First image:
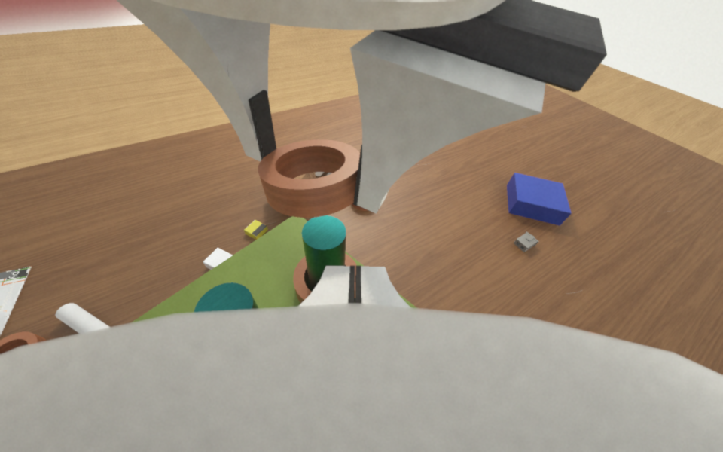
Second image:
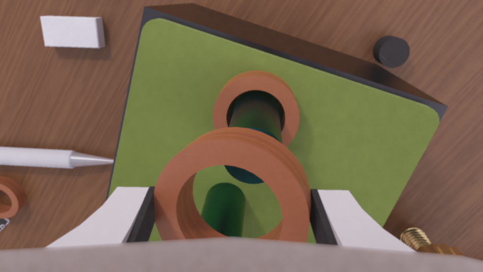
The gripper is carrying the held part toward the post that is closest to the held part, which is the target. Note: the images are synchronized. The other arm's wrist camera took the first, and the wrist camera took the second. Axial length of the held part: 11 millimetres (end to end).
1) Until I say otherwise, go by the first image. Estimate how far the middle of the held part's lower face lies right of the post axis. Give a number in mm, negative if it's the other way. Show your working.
Leading end at x=315, y=188, post at x=324, y=231
Gap along the axis ≈ 23.2 mm
Pushed straight on, it lands at x=318, y=229
Its miss has a component of 5.4 px left
Scale that way ≈ 2.39 px/mm
Offset = 5.4 / 2.39 = 2.3 mm
So: -2.3
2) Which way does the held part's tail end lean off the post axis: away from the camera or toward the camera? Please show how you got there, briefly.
If it were straight, the held part would be seen about 48° from end-on
It's seen about 58° from end-on
Its tail end leans 58 - 48 = 10° away from the camera, so its leading end points toward the camera
So: away
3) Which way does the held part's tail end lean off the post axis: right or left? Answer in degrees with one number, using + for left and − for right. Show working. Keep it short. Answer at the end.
Leading end at x=315, y=188
10 mm back along its center line: x=310, y=163
If it were straight, that would be at x=313, y=165
The difference has a component of 2.3 px left
At about 3.04 px/mm, that's 2.3 / 3.04 = 0.8 mm
Its tail end leans asin(0.8 / 10) = 5° that way, so its leading end points right
So: 5
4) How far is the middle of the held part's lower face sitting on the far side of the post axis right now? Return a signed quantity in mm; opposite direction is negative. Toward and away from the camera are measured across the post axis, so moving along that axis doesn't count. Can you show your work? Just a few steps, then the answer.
The first image: leading end at x=315, y=188, post at x=324, y=231
The second image: leading end at x=238, y=196, post at x=252, y=156
Let g be the gap along the axis, d the offset away from the first image's camera, and s the offset to the right in the first image
s ≈ -2.3 mm
In the first image it looks 15.8 mm out along the axis: 0.63 g + 0.78 d + 0.01 s = 15.8
In the second image it looks 9.7 mm out along the axis: 0.41 g - 0.74 d - 0.53 s = 9.7
Solving: g = 23.3 mm, d = 1.5 mm
So: 1.5
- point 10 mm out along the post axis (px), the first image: x=323, y=215
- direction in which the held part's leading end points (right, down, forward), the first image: [0.03, 0.75, 0.66]
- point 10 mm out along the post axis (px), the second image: x=251, y=171
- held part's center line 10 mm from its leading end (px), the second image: x=228, y=215
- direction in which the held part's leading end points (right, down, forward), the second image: [0.21, -0.26, 0.94]
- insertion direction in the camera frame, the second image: [0.06, -0.36, 0.93]
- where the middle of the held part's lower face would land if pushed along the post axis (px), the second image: x=243, y=156
